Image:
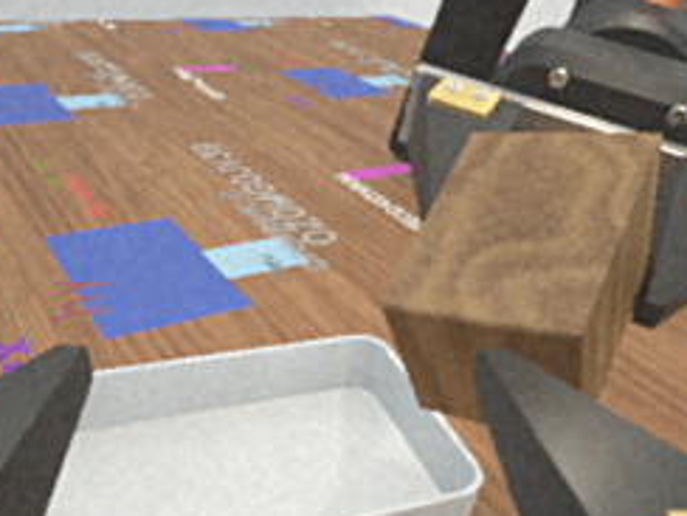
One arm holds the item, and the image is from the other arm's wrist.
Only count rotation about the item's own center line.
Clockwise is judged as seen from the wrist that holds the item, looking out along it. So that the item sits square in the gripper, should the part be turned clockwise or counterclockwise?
Counterclockwise
